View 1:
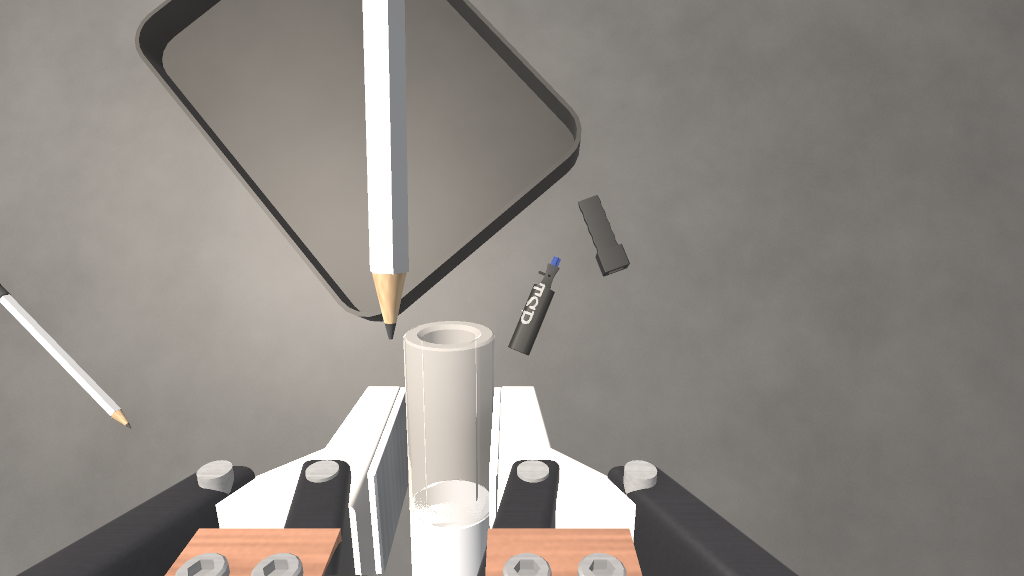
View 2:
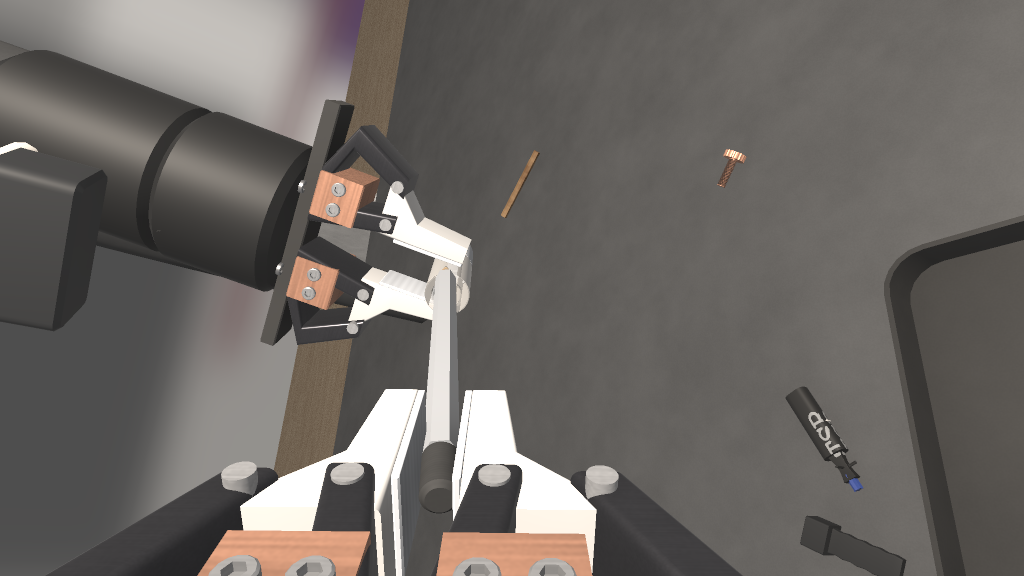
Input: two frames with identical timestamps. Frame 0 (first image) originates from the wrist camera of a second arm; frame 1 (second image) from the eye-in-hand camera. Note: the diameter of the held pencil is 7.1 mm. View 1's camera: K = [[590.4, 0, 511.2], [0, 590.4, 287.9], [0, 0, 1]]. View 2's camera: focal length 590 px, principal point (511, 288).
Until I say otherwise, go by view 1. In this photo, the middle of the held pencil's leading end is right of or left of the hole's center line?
left
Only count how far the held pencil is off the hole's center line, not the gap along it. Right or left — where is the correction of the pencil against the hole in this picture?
Right
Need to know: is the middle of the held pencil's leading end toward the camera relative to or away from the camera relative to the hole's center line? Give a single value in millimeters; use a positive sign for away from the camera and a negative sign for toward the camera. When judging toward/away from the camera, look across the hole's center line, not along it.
-2.2
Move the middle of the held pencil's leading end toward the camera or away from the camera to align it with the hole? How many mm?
away, 2.2 mm
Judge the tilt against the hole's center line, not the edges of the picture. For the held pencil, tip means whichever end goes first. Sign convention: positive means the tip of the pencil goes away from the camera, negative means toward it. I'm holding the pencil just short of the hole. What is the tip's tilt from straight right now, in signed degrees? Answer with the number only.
-4
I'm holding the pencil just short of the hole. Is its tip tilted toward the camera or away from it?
Toward the camera.
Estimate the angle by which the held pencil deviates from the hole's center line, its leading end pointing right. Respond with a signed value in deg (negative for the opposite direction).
-1
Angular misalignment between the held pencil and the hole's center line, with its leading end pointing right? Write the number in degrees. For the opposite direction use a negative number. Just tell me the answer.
-1
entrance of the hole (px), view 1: (449, 333)
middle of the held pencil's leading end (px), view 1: (390, 339)
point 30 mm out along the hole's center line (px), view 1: (446, 168)
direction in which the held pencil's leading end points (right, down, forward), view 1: [-0.02, 0.98, 0.18]
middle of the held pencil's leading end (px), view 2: (445, 267)
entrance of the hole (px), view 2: (447, 294)
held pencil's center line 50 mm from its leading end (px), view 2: (444, 320)
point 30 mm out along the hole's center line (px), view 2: (441, 324)
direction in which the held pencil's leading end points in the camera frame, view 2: [-0.10, -0.34, 0.94]
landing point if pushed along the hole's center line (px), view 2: (446, 267)
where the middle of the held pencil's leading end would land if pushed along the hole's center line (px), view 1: (390, 340)
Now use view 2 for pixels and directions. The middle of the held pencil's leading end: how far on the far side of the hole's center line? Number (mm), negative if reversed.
-10.4
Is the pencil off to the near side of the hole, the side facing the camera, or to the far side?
near
